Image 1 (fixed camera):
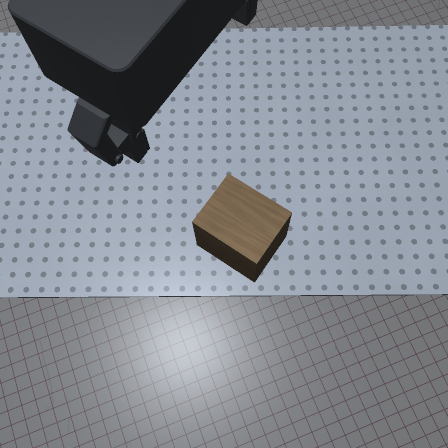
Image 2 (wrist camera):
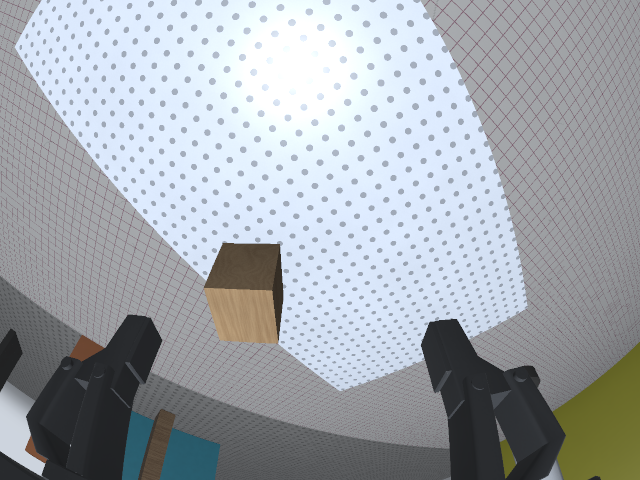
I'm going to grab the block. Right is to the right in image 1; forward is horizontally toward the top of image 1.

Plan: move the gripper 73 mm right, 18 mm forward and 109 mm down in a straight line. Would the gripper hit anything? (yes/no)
yes
